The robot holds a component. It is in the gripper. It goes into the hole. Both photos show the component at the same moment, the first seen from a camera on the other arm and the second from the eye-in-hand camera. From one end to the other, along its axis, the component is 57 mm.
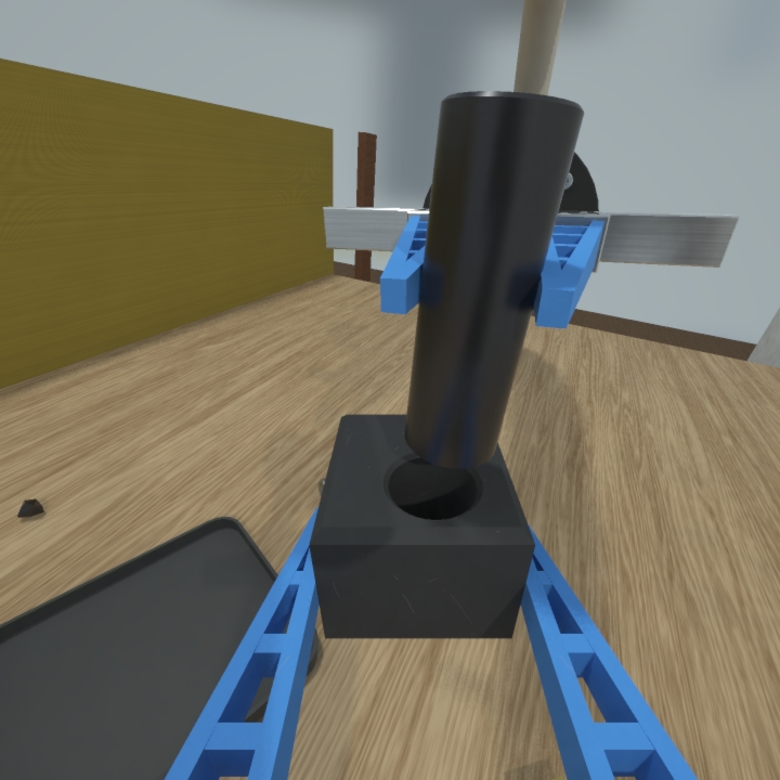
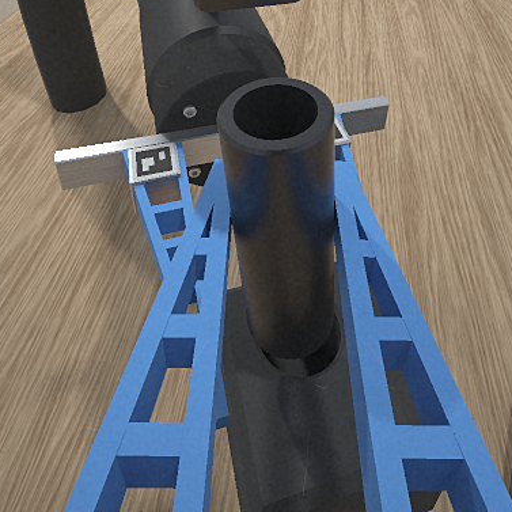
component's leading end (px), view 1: [449, 437]
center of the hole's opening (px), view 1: [432, 481]
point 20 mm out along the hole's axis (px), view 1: [436, 403]
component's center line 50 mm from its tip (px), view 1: [500, 161]
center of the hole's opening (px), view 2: [299, 327]
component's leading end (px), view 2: [290, 311]
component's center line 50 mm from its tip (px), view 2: [277, 140]
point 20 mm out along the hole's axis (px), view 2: [304, 275]
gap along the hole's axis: 10.8 mm
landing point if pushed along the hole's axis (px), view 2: [287, 338]
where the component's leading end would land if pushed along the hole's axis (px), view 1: [446, 476]
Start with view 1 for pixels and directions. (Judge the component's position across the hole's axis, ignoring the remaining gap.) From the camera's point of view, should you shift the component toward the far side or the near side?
The near side
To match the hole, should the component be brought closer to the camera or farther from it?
Closer
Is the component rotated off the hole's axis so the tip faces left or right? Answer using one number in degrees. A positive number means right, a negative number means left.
-5
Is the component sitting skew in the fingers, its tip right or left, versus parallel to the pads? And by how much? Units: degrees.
left, 5 degrees
